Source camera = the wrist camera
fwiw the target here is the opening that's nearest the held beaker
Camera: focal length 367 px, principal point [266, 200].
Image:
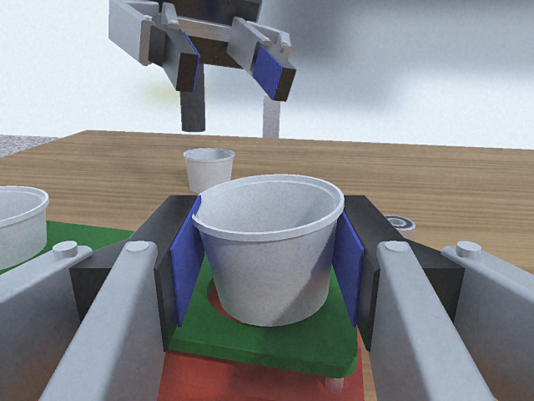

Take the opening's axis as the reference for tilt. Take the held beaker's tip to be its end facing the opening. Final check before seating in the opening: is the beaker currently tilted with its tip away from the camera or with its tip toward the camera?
It is tilted with its tip 2° away from the camera.
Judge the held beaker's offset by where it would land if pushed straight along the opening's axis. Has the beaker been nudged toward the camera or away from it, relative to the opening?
Toward it
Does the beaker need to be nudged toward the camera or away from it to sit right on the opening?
Away from it
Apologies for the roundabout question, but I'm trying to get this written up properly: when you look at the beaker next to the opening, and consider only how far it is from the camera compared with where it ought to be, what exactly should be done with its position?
Move it farther from the camera
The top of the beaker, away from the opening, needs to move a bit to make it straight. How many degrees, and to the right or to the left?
6° to the right
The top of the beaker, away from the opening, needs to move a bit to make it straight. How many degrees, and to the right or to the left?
6° to the right
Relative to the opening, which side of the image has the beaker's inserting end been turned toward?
Right
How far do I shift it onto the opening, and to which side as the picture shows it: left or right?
3.7 mm to the left
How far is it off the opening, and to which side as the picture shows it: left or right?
3.7 mm to the right
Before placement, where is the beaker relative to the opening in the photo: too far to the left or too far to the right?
It's too far to the right.
